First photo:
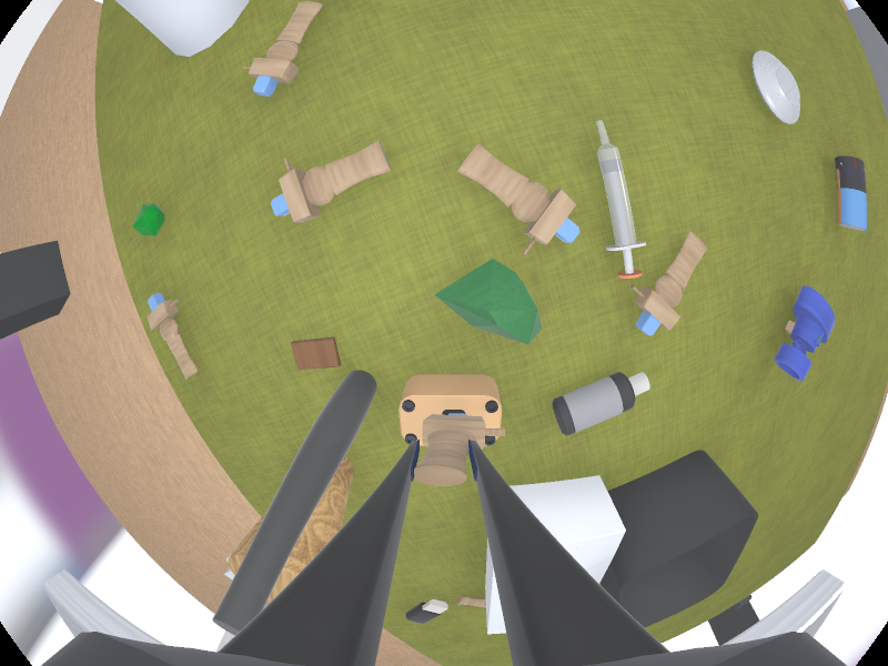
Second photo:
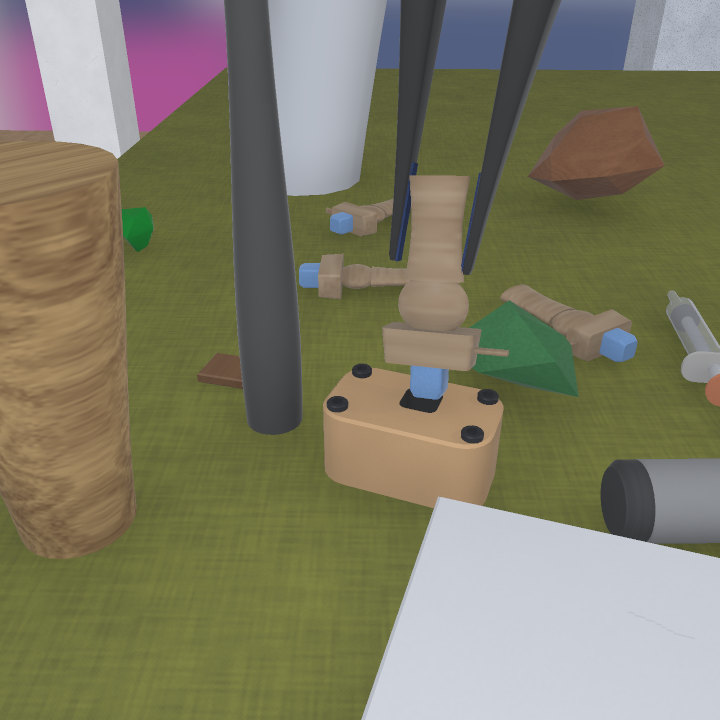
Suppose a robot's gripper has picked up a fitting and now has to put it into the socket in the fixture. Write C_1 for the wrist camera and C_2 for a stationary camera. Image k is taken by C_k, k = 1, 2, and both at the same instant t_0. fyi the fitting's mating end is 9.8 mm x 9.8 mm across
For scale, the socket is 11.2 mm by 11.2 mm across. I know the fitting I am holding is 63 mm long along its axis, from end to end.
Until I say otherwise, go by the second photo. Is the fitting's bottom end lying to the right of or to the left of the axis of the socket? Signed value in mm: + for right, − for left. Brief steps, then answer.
Tip at [428, 395], socket at [421, 400]
Gap along the axis ≈ 2.3 mm
Pushed straight in, it lands at [428, 401]
Its miss has a component of 7.0 px right
Scale that way ≈ 3.34 px/mm
Offset = 7.0 / 3.34 = 2.1 mm
So: 2.1
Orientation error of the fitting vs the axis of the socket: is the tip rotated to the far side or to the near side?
near side
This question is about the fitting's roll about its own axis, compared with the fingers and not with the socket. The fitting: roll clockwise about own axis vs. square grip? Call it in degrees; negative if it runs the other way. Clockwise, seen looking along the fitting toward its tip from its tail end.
1
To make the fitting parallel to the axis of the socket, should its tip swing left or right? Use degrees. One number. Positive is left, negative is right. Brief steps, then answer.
Tip at [428, 395]
50 mm back along its center line: [436, 224]
If it were straight, that would be at [439, 236]
The difference has a component of 2.7 px left
At about 3.68 px/mm, that's 2.7 / 3.68 = 0.7 mm
Its tail end leans asin(0.7 / 50) = 1° that way, so its tip points right
So: 1
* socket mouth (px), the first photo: [453, 419]
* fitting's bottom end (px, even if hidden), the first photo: [458, 421]
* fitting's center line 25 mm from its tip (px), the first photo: [452, 437]
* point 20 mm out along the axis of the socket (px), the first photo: [453, 443]
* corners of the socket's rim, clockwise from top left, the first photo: [442, 409], [465, 409], [464, 428], [442, 428]
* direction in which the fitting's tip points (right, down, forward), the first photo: [0.14, -0.01, 0.99]
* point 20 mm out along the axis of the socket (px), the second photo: [424, 342]
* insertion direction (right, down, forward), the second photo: [-0.01, 0.86, 0.51]
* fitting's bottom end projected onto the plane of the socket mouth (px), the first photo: [458, 419]
